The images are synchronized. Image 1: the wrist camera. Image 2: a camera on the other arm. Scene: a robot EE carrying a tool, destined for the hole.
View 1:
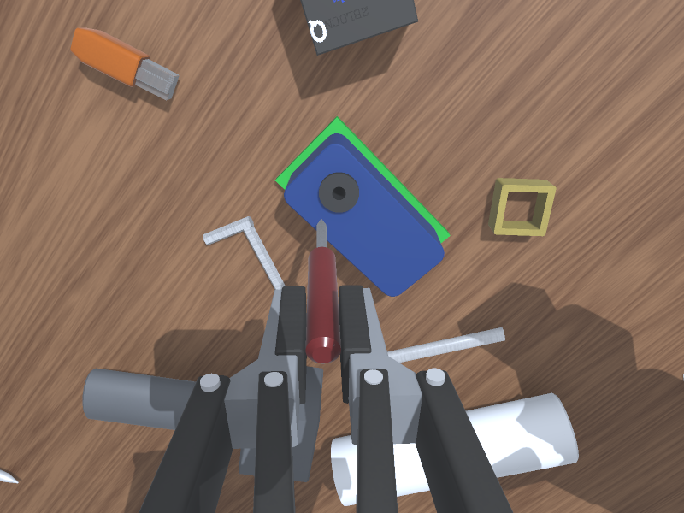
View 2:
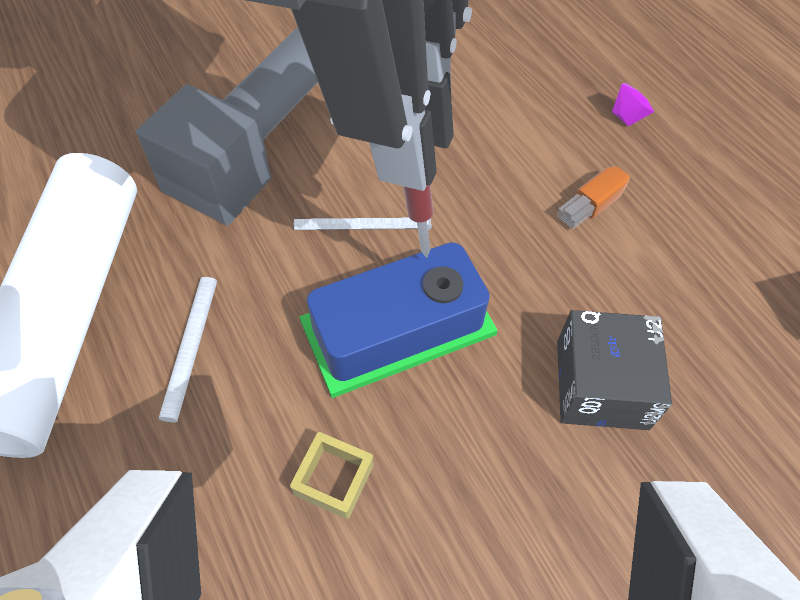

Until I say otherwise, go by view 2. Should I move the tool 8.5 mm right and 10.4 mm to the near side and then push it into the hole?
Not yet. Swing the tool's back end 7 degrees right, pivoting on its tip. Then make that move, and push it straight in.
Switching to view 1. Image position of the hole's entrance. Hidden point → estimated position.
(338, 193)
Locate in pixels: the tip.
(321, 219)
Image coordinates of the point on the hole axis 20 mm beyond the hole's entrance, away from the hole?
(337, 208)
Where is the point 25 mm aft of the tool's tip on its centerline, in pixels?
(321, 247)
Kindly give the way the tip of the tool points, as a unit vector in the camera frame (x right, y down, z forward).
[-0.04, -0.53, 0.85]
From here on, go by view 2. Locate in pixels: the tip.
(426, 257)
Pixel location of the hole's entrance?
(443, 283)
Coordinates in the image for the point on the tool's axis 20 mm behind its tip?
(423, 231)
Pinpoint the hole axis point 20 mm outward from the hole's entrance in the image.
(446, 257)
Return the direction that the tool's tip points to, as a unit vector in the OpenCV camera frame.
[0.11, 0.50, 0.86]
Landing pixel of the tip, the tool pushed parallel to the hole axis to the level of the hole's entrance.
(426, 262)
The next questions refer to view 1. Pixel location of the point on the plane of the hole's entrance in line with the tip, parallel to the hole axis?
(321, 216)
